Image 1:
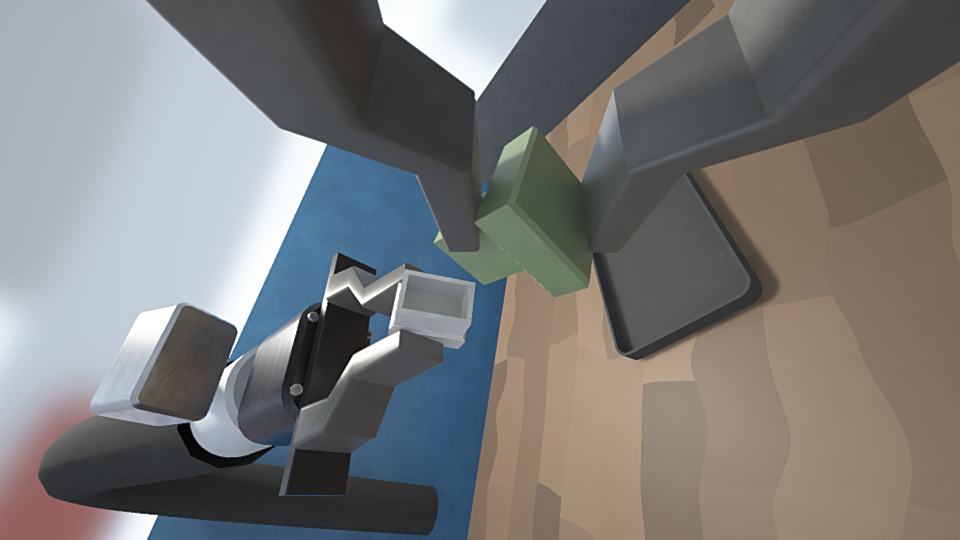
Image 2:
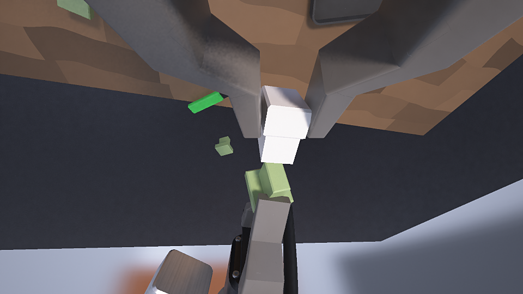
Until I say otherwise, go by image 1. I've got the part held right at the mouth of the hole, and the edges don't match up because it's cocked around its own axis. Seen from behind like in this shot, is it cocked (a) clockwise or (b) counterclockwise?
a
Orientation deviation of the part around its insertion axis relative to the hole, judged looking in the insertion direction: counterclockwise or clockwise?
clockwise
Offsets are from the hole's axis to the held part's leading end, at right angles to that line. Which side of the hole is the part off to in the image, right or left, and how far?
Right, 1.9 mm
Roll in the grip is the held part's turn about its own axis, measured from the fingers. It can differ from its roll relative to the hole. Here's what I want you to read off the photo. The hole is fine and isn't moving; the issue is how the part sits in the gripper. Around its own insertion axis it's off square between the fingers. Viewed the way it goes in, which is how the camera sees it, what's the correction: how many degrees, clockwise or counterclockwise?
18.9 degrees counterclockwise
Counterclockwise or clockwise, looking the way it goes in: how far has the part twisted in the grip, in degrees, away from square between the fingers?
clockwise, 18.9 degrees
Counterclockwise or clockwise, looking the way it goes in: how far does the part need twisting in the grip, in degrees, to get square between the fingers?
counterclockwise, 18.9 degrees
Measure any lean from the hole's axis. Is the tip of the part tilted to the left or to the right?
The tip is tilted to the left.
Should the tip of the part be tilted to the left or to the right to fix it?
The tip should be tilted to the right.
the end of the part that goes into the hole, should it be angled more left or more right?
right
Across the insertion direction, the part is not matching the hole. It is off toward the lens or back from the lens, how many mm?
Back from the lens, 7.5 mm.
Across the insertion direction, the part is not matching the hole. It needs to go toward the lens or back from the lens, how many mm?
Toward the lens, 7.5 mm.
